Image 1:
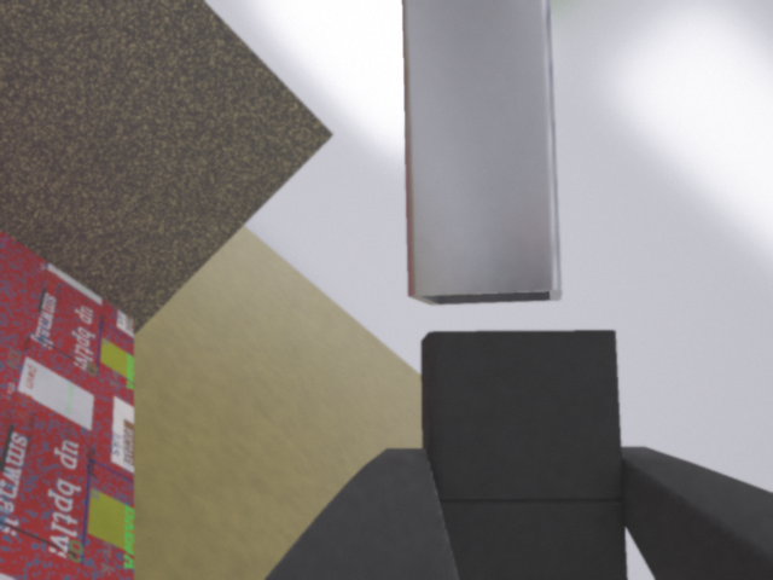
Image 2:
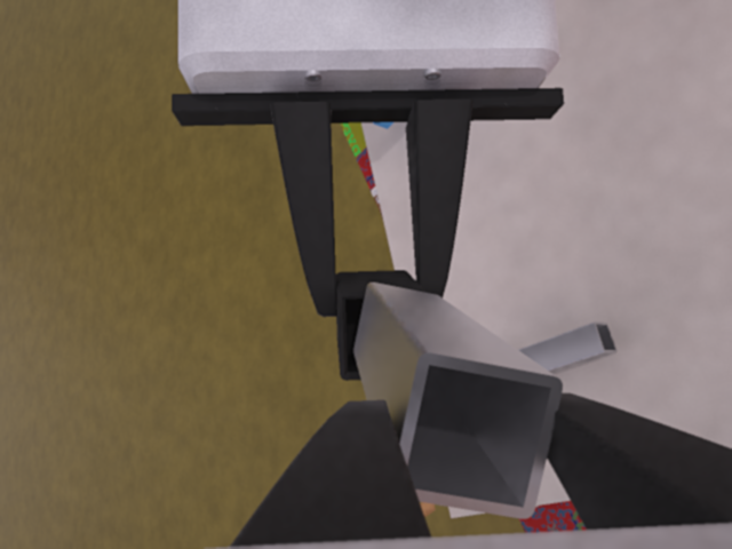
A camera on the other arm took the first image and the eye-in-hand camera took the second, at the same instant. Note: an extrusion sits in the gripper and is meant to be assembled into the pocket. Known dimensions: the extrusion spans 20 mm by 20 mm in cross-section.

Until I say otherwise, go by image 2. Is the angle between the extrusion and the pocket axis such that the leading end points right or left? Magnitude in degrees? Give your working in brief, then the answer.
Leading end at (397, 325)
50 mm back along its center line: (429, 370)
If it were straight, that would be at (425, 380)
The difference has a component of 3.3 px right
At about 5.25 px/mm, that's 3.3 / 5.25 = 0.6 mm
Its tail end leans asin(0.6 / 50) = 1° that way, so its leading end points left
Answer: Left, 1°

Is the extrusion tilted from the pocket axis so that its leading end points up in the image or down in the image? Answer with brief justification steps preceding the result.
Leading end at (397, 325)
50 mm back along its center line: (429, 370)
If it were straight, that would be at (425, 380)
The difference has a component of 10.2 px up in the image
At about 5.13 px/mm, that's 10.2 / 5.13 = 2.0 mm
Its tail end leans asin(2.0 / 50) = 2° that way, so its leading end points down in the image
Answer: Down

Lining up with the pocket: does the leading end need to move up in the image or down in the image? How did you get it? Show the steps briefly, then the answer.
Leading end at (397, 325), pocket at (383, 335)
Gap along the axis ≈ 5.2 mm
Pushed straight in, it lands at (395, 321)
Its miss has a component of 13.6 px up in the image
Scale that way ≈ 3.61 px/mm
Offset = 13.6 / 3.61 = 3.8 mm
Answer: Down

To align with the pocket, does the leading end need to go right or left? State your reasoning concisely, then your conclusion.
Leading end at (397, 325), pocket at (383, 335)
Gap along the axis ≈ 5.2 mm
Pushed straight in, it lands at (395, 321)
Its miss has a component of 11.4 px right
Scale that way ≈ 3.67 px/mm
Offset = 11.4 / 3.67 = 3.1 mm
Answer: Left

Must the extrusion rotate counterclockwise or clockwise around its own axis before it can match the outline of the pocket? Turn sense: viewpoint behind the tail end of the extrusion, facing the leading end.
Counterclockwise

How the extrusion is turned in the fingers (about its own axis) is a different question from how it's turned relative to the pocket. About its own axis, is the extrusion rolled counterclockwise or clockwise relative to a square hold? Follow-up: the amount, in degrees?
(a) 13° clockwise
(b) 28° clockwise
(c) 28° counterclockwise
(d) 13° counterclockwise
a
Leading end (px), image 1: (489, 298)
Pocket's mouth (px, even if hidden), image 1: (508, 336)
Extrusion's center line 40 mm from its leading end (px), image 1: (480, 26)
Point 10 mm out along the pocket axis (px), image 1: (506, 268)
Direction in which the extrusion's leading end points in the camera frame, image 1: [0.02, 1.00, -0.09]
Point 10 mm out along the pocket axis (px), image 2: (387, 344)
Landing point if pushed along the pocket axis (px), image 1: (489, 335)

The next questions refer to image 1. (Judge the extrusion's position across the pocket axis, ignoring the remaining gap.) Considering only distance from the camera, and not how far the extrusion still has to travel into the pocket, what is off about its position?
It is too close to the camera

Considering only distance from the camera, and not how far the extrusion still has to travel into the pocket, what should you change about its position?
Move it farther from the camera
